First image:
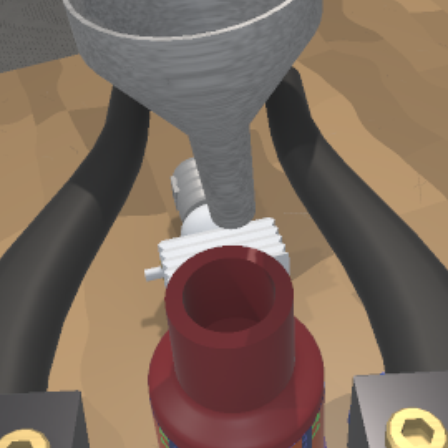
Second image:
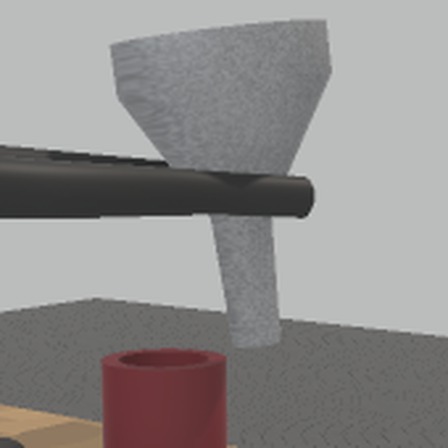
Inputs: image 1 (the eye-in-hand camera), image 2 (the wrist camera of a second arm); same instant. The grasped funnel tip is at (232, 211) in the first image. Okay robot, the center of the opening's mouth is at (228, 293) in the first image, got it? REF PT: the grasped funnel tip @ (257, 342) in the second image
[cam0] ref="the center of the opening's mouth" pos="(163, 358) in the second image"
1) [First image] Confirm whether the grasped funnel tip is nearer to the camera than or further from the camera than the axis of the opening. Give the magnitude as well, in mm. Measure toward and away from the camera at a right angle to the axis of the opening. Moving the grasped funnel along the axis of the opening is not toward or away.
Further, 20.7 mm
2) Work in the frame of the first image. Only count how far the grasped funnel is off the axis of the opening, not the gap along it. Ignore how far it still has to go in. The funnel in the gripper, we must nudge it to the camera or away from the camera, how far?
To the camera, 20.7 mm.
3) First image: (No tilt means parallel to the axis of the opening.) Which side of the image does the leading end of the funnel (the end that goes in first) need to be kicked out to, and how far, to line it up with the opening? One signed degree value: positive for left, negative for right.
4°
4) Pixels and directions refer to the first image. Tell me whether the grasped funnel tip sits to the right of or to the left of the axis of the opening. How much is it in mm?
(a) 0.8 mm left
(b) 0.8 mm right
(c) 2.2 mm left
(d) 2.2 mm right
d
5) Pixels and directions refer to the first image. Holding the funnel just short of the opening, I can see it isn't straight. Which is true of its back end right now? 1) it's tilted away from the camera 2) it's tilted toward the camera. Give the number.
2
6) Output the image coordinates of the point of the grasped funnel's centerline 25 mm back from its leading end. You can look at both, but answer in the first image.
(218, 126)
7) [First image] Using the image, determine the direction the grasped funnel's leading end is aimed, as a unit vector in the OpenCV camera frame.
[0.11, 0.78, 0.61]
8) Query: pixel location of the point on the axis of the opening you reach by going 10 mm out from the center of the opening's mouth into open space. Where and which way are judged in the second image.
(162, 308)
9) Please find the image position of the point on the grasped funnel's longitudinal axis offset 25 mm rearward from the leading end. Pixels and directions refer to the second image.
(241, 220)
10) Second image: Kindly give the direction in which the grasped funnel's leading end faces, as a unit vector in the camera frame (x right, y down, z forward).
[0.12, 0.97, 0.21]
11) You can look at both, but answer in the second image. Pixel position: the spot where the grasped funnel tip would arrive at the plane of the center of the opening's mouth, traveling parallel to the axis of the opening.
(257, 350)
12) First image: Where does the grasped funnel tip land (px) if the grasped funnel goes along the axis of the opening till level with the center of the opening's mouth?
(233, 216)
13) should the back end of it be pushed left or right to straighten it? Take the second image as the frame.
right
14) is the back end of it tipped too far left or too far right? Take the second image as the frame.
left
